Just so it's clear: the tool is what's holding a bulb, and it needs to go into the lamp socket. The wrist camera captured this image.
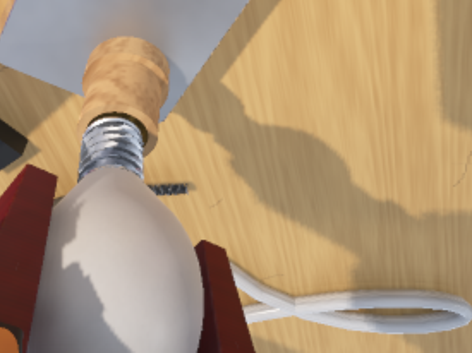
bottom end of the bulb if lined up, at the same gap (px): (116, 138)
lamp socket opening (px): (117, 134)
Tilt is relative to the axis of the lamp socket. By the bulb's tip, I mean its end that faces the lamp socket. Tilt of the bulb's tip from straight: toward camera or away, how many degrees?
Away, 5°
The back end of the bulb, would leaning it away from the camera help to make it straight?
Yes
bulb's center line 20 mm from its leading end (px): (109, 222)
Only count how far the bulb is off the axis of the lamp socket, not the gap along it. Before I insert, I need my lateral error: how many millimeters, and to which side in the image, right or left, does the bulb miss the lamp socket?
0.9 mm, left
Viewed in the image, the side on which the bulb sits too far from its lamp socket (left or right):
Left
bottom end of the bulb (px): (112, 138)
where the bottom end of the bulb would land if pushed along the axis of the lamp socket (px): (113, 134)
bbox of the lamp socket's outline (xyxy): [86, 111, 148, 156]
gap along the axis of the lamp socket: 1.0 mm
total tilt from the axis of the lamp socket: 8°
